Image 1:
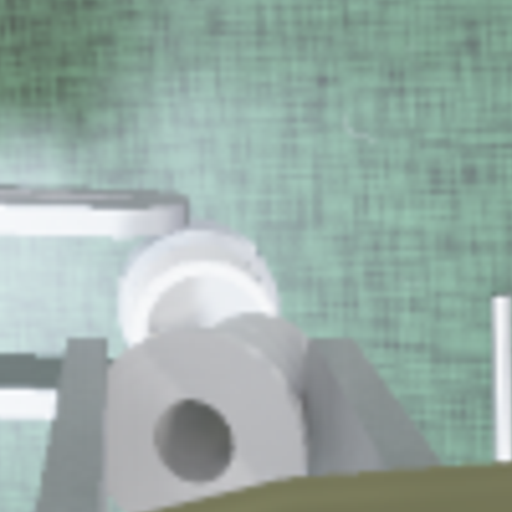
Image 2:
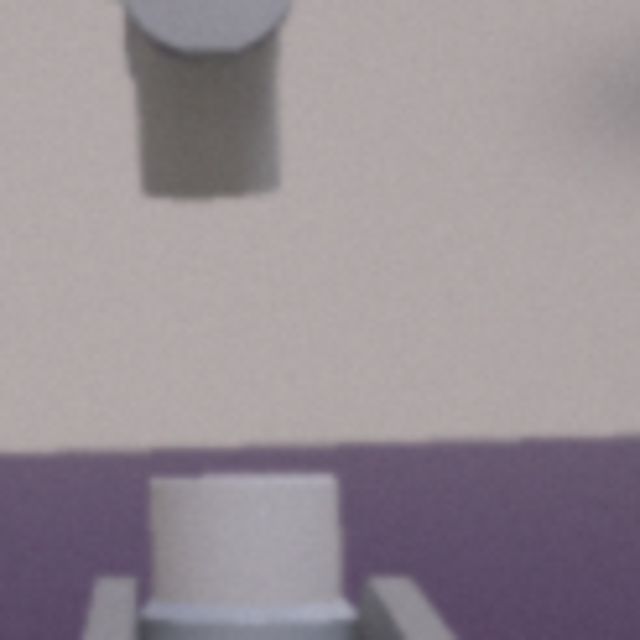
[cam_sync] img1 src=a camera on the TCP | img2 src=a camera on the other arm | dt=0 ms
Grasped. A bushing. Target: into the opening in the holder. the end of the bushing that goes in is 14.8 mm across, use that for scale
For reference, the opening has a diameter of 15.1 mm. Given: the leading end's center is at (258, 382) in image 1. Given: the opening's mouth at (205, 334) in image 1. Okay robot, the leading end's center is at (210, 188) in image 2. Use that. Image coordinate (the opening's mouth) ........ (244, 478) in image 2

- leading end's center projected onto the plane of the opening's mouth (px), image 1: (234, 313)
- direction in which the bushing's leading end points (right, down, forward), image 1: [0.43, -0.02, 0.90]
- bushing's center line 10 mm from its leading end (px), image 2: (207, 93)

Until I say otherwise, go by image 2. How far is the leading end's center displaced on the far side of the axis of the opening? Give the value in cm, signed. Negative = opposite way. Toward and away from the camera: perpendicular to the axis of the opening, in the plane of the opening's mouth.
0.4

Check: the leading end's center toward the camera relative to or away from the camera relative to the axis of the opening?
away
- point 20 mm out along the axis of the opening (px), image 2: (239, 279)

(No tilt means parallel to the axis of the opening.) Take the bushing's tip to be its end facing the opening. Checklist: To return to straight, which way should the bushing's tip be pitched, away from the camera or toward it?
The tip should be pitched 21° toward the camera.
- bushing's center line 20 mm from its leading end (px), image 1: (200, 435)
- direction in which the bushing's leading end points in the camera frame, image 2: [0.05, 0.98, 0.20]

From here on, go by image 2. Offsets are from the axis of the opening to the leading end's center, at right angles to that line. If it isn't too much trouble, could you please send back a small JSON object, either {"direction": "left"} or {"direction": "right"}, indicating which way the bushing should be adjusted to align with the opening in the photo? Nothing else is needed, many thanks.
{"direction": "right"}
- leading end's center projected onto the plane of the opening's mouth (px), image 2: (216, 479)
